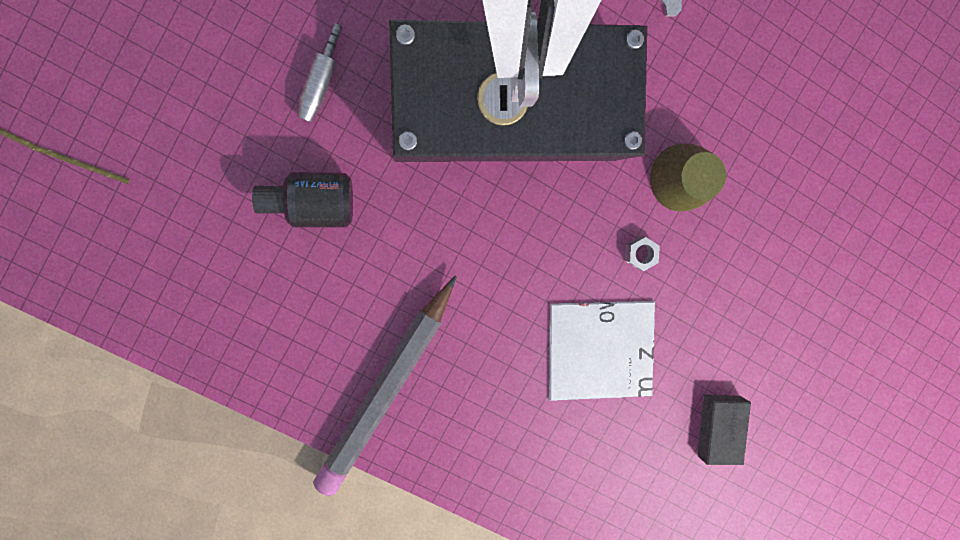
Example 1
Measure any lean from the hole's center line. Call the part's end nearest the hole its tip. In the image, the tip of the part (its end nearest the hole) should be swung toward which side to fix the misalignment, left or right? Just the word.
left
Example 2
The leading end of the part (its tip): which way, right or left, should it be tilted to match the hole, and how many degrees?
Left, 5°
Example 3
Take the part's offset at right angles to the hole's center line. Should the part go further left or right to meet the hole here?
left
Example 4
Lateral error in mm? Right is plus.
1.1 mm
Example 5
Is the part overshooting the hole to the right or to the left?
right
